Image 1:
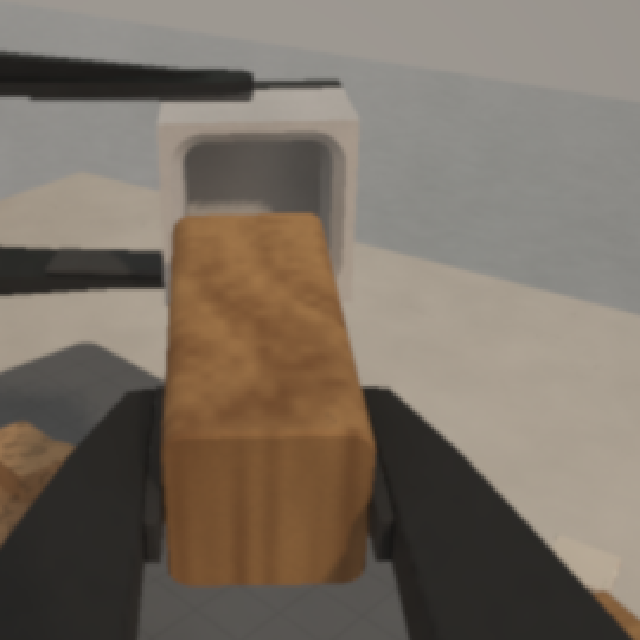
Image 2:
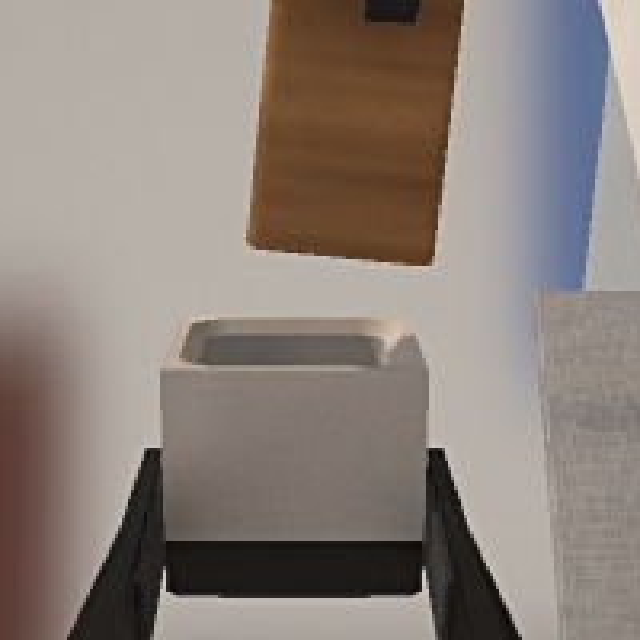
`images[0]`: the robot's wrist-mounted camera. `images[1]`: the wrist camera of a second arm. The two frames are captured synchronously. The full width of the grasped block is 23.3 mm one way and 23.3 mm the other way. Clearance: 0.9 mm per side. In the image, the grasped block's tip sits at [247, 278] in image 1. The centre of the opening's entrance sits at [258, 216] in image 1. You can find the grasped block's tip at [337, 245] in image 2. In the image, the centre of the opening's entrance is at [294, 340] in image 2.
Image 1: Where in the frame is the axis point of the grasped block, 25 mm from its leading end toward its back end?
[255, 368]

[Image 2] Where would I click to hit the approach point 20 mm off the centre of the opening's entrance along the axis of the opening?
[294, 191]

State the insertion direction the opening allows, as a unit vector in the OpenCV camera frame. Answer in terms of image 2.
[0.00, 0.96, 0.27]

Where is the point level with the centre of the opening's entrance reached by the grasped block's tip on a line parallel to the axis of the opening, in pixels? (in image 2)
[336, 344]

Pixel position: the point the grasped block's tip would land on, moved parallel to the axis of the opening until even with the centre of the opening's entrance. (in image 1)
[245, 247]

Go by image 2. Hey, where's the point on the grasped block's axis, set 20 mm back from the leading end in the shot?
[354, 92]

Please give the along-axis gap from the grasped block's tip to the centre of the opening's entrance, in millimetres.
13.2

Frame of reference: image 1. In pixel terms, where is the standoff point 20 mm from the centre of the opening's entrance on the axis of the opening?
[263, 262]

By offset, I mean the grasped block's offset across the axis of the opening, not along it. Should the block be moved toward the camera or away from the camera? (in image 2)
away from the camera

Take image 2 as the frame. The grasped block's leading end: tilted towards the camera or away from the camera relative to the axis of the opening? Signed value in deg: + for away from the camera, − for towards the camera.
-1

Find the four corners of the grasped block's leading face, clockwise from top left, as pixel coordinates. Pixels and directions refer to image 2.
[253, 225], [415, 242], [431, 267], [248, 248]

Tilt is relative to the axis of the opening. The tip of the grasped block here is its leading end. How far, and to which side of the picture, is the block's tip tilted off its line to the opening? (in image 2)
6° to the left

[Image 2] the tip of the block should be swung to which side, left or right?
right

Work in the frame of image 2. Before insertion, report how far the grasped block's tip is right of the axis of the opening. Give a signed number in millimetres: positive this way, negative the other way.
5.6

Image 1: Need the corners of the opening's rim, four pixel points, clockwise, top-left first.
[181, 146], [334, 142], [330, 282], [186, 285]

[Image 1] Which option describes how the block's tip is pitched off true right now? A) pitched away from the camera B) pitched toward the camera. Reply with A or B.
B

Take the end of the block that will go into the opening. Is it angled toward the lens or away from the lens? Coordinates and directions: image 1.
Toward the lens
